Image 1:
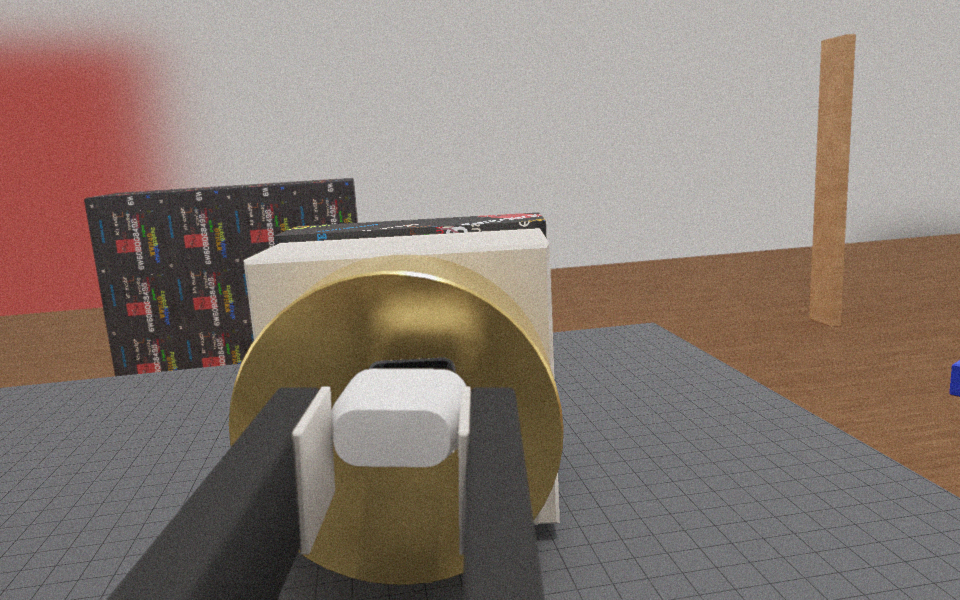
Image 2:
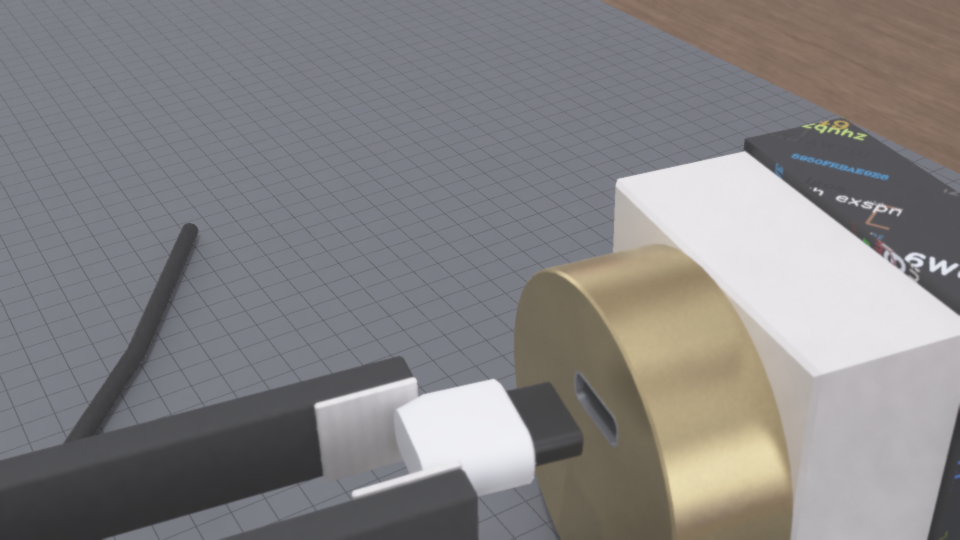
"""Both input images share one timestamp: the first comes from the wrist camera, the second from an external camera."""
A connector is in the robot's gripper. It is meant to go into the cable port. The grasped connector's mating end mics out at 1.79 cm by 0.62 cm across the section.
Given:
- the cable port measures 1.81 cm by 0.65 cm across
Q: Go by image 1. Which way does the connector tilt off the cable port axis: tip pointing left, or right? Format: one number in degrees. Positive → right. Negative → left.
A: +2

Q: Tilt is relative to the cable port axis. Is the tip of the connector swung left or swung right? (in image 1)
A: It's swung right.

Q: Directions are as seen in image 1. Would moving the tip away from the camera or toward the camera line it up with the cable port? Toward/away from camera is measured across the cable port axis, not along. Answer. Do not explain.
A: Away

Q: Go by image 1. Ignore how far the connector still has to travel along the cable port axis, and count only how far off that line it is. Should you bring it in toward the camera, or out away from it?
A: Out away from it

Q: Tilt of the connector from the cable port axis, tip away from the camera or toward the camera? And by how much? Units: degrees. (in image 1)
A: Away, 1 degree

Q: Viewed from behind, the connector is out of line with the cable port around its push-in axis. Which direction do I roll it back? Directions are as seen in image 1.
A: Counterclockwise

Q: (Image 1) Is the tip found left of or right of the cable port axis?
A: Right

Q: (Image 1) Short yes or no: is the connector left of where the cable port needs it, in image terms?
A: No
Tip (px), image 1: [414, 381]
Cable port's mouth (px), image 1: [412, 375]
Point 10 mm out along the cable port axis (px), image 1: [407, 390]
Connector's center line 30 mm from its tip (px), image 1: [393, 434]
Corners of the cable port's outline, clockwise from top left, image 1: [370, 364], [452, 359], [454, 387], [373, 391]
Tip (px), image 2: [564, 417]
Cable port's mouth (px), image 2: [595, 408]
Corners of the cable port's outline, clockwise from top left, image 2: [576, 369], [616, 422], [615, 448], [575, 394]
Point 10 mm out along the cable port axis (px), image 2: [549, 420]
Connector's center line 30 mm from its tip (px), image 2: [418, 452]
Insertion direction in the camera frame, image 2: [0.93, -0.22, 0.29]
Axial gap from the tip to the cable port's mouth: 7 mm
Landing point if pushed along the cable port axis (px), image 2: [598, 408]
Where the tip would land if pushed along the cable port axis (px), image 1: [417, 371]
